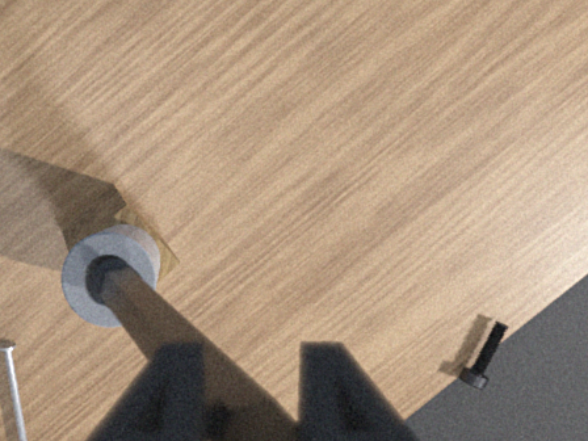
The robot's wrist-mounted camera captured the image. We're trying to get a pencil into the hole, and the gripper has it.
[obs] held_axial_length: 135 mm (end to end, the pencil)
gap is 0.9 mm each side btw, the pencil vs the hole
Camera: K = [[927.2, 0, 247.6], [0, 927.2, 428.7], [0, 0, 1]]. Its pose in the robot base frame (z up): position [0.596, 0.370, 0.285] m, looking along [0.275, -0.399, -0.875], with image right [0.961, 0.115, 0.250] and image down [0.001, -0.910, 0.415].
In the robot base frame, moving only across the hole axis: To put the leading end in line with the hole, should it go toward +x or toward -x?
-x

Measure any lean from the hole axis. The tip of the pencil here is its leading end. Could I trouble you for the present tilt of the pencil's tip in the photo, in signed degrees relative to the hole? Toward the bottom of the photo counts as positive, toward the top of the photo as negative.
-4°

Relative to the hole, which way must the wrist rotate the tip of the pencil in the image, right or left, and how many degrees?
Right, 11 degrees

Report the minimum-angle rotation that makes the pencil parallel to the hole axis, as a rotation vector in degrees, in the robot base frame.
[-3, -11, 1]

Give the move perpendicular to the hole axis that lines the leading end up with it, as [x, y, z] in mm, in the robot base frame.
[-1.3, -0.4, -0.2]

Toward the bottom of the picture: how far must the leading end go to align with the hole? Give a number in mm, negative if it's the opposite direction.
0.3

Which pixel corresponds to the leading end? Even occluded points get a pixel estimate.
(114, 280)

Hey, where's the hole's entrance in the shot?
(108, 280)

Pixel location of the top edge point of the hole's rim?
(107, 254)

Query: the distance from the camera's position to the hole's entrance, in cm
21.7 cm

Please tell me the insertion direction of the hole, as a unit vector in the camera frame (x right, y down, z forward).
[-0.08, -0.24, 0.97]

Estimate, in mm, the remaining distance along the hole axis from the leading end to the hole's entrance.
Hard to tell from nearly end-on: roughly 0 to 10 mm. A look from the side would settle it.

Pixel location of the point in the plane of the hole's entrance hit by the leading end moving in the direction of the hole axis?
(114, 279)
